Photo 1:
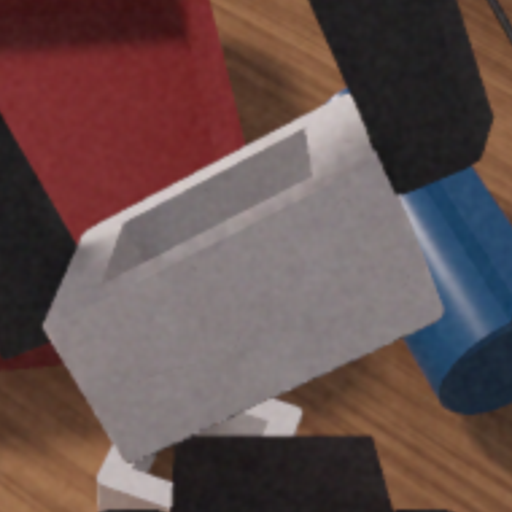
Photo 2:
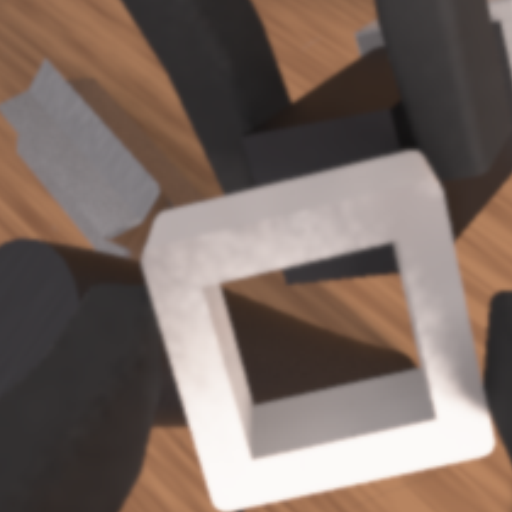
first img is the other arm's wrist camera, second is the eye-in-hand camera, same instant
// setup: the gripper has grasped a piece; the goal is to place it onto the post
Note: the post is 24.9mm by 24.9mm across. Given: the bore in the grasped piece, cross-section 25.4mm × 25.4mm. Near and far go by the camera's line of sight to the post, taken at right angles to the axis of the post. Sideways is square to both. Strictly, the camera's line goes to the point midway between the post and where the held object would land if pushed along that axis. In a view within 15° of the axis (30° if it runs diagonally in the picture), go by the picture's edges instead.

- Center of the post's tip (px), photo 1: (277,475)
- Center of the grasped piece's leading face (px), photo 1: (277,334)
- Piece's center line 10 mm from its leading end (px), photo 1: (239,262)
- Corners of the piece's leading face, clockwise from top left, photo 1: (149,347), (410,219), (447,318), (123,469)
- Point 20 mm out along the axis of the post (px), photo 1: (282,311)
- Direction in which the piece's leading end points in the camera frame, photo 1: [0.47, 0.78, 0.40]
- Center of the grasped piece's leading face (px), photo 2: (316,308)
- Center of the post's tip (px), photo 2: (334,202)
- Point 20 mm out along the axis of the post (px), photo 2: (276,254)
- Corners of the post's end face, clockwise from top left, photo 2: (241,136), (389,109), (431,270), (286,285)
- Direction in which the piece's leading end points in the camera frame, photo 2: [0.02, -0.35, 0.94]
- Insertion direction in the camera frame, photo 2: [0.46, -0.43, 0.77]
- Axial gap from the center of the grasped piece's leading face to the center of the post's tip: 14 mm
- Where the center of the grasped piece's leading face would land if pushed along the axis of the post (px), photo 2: (353,270)
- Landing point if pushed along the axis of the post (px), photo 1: (274,438)
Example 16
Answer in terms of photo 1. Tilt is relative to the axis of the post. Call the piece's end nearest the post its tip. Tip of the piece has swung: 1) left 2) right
2
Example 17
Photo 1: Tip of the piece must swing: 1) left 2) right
1
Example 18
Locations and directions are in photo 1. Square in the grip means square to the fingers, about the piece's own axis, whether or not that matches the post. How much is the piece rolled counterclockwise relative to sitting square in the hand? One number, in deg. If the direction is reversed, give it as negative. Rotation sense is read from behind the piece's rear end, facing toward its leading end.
15
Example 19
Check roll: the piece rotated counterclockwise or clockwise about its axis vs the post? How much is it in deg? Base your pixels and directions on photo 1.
2° clockwise
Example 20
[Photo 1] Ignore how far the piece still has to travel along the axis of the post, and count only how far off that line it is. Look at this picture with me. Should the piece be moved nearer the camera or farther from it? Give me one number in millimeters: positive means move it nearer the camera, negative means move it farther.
+11 mm
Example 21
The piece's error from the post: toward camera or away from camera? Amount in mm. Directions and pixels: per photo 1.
Away from camera, 11 mm.
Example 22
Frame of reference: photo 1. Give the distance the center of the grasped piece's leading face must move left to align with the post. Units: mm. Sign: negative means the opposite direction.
-1
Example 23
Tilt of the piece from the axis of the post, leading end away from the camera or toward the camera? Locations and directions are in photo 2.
Away
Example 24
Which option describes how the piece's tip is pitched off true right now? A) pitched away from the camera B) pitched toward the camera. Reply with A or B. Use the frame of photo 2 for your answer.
A
